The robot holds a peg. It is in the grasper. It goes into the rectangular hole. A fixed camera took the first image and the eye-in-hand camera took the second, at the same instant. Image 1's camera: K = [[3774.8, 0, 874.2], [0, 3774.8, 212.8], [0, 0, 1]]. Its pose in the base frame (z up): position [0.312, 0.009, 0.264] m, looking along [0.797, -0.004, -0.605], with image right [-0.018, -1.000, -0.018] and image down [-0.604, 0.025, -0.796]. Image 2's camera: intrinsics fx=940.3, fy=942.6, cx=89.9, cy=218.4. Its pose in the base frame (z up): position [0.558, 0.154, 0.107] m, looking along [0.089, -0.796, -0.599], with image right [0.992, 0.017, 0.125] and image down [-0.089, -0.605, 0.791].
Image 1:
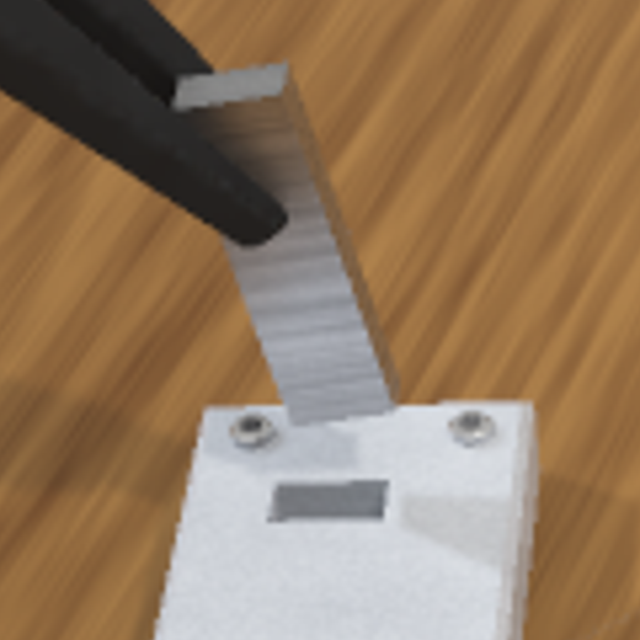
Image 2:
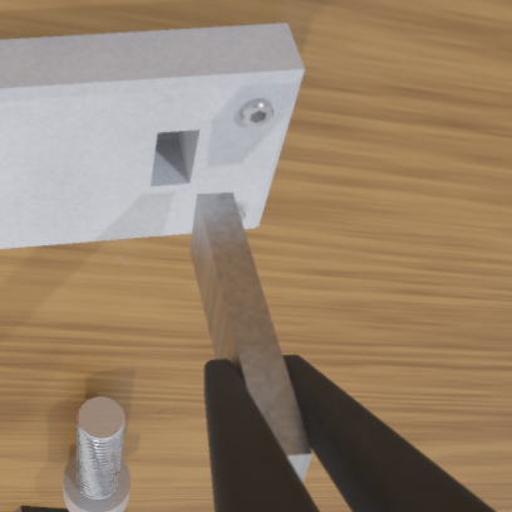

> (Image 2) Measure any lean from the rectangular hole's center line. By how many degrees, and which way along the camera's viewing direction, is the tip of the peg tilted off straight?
10° away from the camera
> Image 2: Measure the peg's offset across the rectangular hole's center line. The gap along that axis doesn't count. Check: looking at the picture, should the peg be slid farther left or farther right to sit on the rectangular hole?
Farther left
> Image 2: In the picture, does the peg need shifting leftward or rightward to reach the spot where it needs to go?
It needs shifting leftward.
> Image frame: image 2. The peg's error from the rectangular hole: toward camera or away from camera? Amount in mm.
Away from camera, 3 mm.
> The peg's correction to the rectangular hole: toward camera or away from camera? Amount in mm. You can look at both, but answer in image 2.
Toward camera, 3 mm.
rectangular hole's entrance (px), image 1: (328, 501)
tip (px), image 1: (346, 403)
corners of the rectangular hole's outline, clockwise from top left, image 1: (274, 482), (389, 480), (383, 520), (267, 521)
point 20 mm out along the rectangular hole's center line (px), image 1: (305, 336)
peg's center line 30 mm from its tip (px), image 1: (256, 156)
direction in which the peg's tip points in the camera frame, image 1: [0.18, 0.76, 0.62]
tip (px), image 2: (210, 221)
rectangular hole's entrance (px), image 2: (174, 159)
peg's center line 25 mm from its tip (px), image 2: (252, 378)
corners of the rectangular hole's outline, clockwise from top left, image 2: (157, 132), (200, 129), (190, 183), (150, 186)
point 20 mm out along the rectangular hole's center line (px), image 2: (204, 284)
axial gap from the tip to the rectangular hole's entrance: 9 mm
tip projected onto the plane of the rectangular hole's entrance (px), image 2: (197, 168)
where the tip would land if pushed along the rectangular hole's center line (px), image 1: (356, 477)
